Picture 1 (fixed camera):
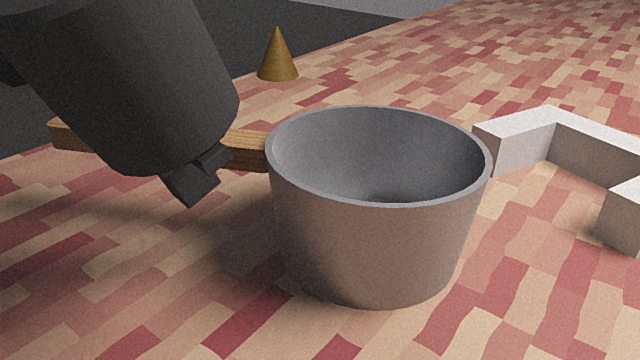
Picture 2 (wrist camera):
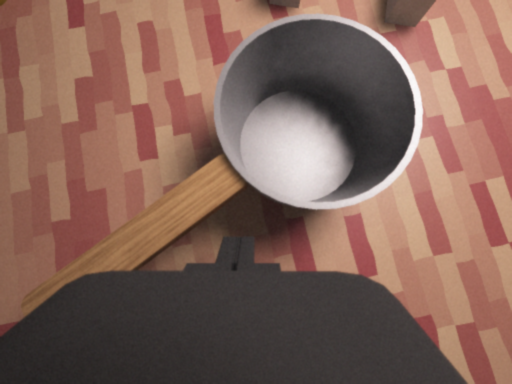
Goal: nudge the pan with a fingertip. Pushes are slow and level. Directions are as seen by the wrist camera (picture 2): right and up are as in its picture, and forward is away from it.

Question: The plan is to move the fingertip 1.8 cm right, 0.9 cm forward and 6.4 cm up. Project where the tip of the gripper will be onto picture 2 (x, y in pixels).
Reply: (270, 142)

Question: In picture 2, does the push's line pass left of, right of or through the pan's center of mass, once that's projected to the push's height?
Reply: Left of it

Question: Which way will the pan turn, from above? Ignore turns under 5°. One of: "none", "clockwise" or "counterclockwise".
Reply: clockwise

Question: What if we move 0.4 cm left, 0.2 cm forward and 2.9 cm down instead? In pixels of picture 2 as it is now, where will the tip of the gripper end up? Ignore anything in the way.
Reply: (232, 301)

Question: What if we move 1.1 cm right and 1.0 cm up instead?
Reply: (259, 235)

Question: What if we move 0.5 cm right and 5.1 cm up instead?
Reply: (248, 161)

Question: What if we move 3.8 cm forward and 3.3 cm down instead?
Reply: (242, 284)

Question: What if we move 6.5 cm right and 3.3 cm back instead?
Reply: (388, 273)
